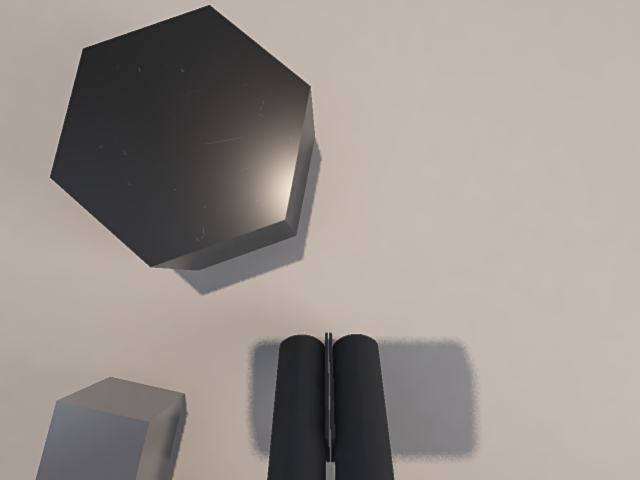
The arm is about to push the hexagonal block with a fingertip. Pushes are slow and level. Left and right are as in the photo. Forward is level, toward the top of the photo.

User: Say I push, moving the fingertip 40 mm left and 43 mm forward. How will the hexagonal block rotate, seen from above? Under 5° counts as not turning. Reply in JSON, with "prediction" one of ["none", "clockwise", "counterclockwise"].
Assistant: {"prediction": "clockwise"}

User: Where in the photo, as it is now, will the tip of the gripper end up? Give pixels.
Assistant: (200, 206)
